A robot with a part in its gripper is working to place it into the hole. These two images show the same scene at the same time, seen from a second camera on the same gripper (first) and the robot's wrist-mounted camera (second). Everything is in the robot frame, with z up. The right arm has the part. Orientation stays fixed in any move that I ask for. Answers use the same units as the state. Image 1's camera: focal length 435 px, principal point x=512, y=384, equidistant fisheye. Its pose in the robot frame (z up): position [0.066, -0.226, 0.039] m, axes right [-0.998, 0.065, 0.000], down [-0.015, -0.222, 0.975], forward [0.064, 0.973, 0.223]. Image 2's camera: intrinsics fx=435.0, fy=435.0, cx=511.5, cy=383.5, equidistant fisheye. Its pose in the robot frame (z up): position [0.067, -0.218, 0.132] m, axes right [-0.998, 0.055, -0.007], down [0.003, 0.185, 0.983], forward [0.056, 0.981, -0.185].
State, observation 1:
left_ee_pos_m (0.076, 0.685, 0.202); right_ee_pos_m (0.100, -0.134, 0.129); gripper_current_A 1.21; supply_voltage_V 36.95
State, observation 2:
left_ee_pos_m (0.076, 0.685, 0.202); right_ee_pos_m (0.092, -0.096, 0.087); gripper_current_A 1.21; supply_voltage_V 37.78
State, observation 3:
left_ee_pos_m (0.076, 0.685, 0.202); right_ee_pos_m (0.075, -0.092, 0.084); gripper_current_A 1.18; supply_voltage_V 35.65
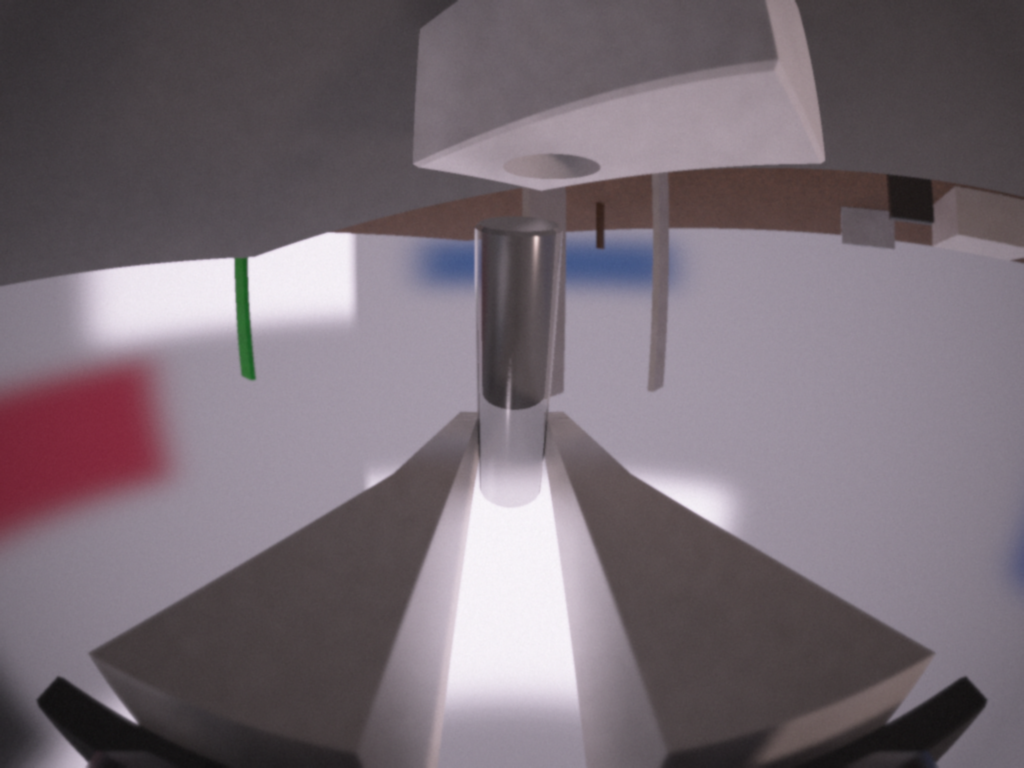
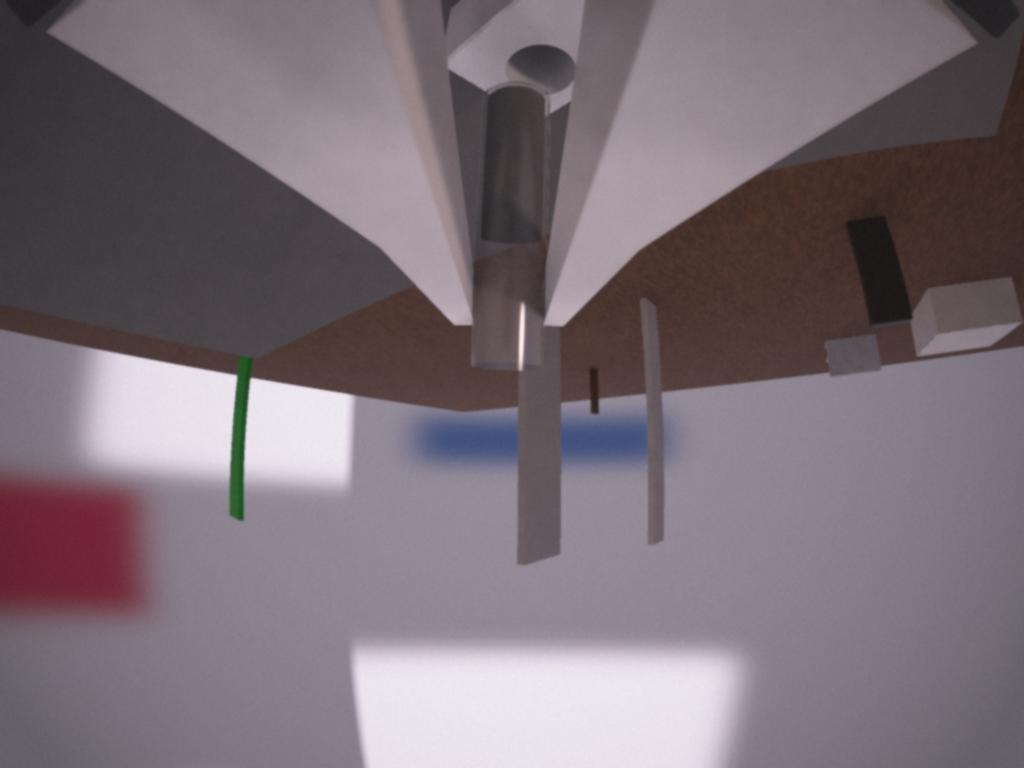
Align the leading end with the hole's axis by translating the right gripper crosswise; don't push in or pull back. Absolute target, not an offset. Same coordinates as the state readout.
(0.067, -0.091, 0.084)
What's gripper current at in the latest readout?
1.18 A
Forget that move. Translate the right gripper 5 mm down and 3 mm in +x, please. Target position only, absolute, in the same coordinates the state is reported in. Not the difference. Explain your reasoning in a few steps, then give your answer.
Now at (0.075, -0.092, 0.084)
Move by (0.003, 0.000, -0.005)
x: 0.075 + 0.003 = 0.078
y: -0.092 + 0.000 = -0.092
z: 0.084 - 0.005 = 0.079
Final answer: (0.078, -0.092, 0.079)
